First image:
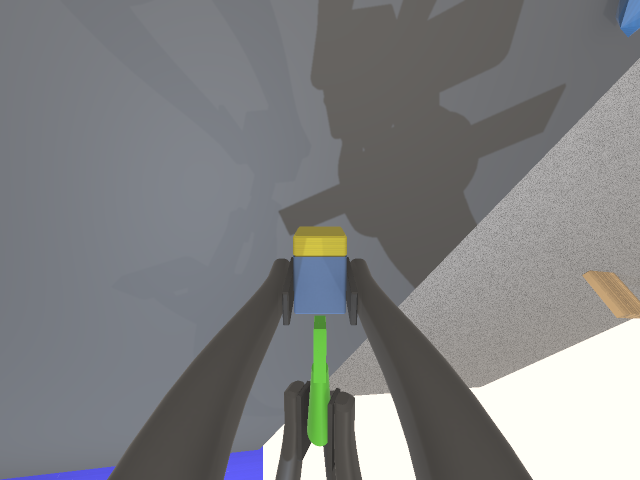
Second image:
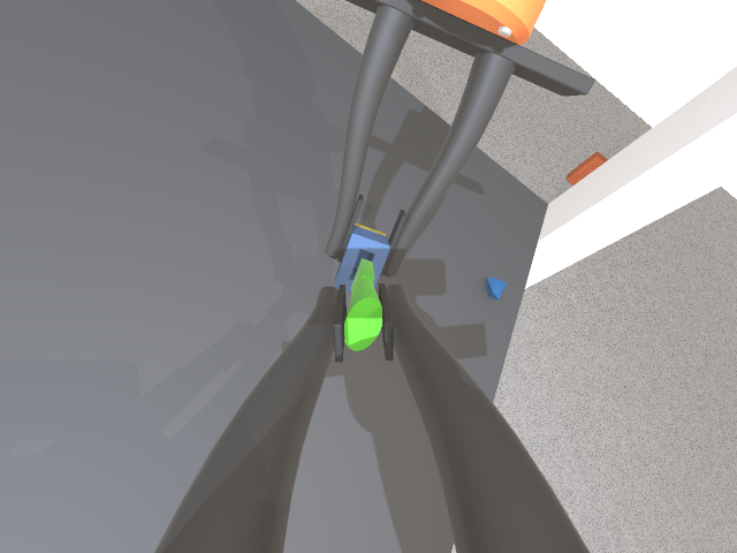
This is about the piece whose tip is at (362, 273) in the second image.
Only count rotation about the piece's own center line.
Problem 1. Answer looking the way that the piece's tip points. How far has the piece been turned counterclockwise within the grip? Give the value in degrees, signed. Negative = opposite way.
-21

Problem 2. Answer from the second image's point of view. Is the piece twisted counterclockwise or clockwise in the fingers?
clockwise
